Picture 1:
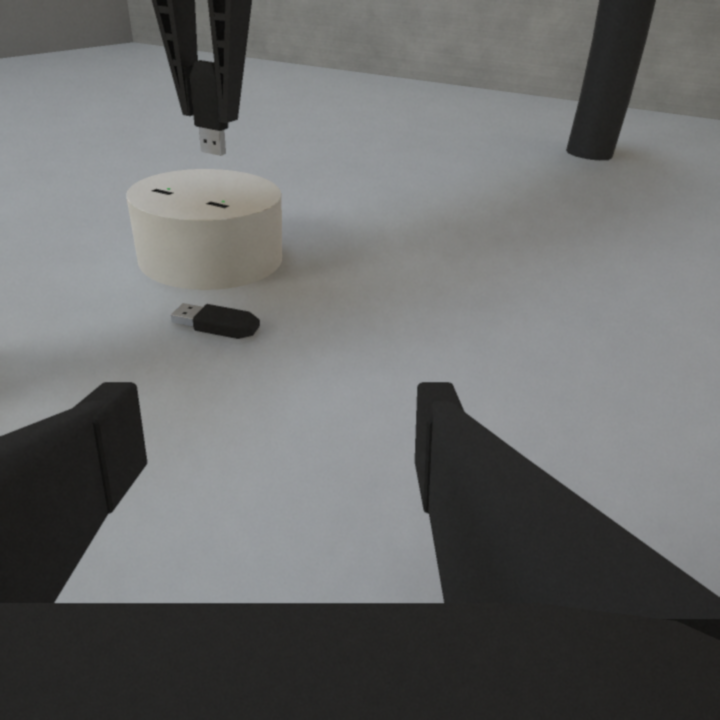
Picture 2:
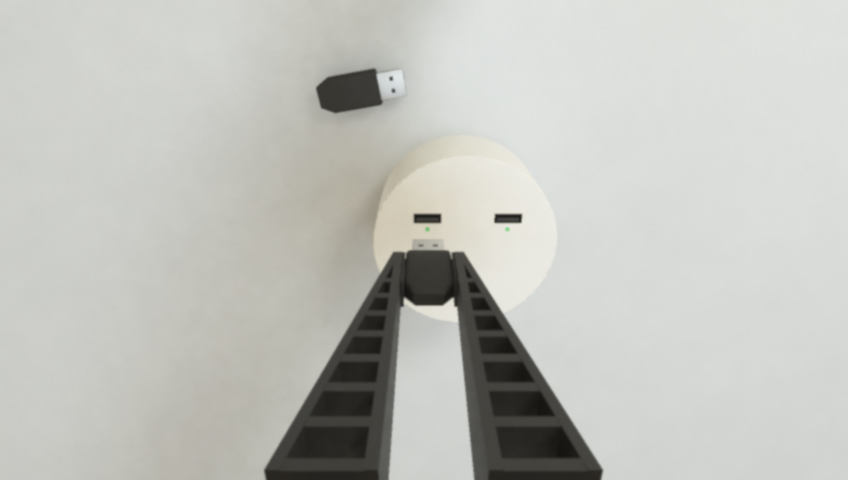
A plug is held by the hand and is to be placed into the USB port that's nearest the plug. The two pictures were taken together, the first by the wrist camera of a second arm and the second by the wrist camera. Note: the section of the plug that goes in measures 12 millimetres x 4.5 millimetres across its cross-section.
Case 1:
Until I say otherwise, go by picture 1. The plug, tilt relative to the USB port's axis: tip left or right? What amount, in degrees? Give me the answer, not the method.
0°
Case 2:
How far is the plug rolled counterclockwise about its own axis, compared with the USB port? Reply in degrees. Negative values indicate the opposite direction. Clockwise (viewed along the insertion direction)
0
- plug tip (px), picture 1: x=213, y=153
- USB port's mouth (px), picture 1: x=217, y=204
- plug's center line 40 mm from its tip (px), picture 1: x=206, y=62
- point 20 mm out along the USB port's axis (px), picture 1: x=214, y=165
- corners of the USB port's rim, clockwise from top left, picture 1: x=205, y=203, x=210, y=201, x=230, y=205, x=224, y=208
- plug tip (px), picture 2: x=428, y=244
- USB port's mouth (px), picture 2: x=427, y=218
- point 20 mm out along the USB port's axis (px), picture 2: x=427, y=237
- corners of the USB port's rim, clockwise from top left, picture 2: x=413, y=213, x=441, y=213, x=441, y=223, x=413, y=223
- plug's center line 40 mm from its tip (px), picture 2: x=429, y=299
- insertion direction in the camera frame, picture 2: [0.00, -0.42, 0.91]
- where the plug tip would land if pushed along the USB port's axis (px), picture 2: x=427, y=218
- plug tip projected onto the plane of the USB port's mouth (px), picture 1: x=217, y=204
